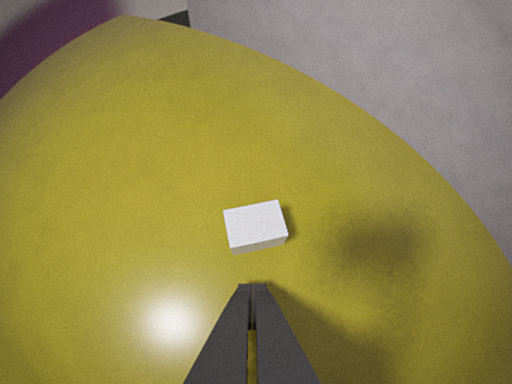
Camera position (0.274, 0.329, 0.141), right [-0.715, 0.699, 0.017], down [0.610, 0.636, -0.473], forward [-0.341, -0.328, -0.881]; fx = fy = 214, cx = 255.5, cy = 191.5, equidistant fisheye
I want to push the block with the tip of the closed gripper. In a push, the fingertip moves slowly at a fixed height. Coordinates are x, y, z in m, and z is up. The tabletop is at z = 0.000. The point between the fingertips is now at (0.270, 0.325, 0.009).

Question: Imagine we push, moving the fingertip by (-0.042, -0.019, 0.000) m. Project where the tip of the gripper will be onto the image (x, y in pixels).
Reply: (278, 221)

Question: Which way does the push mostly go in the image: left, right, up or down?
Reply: up

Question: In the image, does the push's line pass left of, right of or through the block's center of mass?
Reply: Right of it

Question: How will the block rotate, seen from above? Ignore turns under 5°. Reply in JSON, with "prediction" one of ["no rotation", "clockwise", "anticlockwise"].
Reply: {"prediction": "anticlockwise"}
